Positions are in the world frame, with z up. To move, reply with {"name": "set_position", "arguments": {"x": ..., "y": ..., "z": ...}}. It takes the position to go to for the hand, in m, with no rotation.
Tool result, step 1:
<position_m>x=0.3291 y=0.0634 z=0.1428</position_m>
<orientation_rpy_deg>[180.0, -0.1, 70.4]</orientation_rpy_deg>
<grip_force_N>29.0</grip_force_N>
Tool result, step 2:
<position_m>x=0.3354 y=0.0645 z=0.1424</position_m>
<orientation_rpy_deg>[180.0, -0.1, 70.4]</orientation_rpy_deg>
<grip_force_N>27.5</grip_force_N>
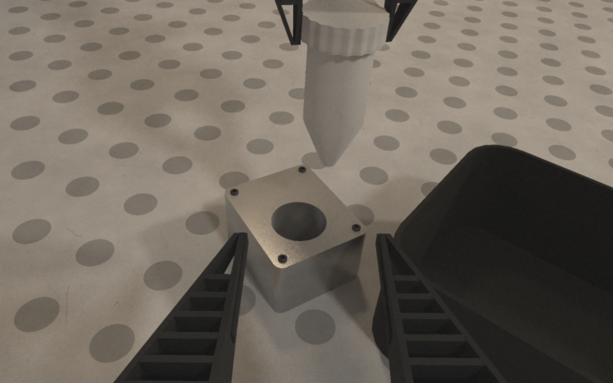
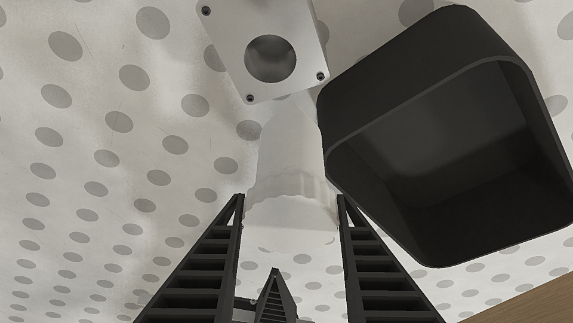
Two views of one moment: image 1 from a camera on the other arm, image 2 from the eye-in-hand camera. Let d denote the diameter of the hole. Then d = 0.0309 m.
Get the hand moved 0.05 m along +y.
{"name": "set_position", "arguments": {"x": 0.3354, "y": 0.1145, "z": 0.1424}}
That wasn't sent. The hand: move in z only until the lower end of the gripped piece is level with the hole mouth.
{"name": "set_position", "arguments": {"x": 0.3354, "y": 0.0645, "z": 0.1003}}
